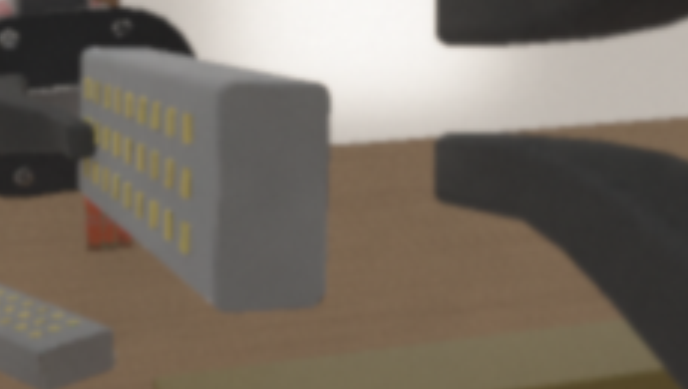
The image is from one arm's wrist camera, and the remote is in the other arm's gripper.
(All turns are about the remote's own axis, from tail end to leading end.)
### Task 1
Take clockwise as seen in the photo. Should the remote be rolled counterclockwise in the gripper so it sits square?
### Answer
yes

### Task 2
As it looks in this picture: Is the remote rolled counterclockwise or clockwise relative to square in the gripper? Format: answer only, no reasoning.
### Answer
clockwise
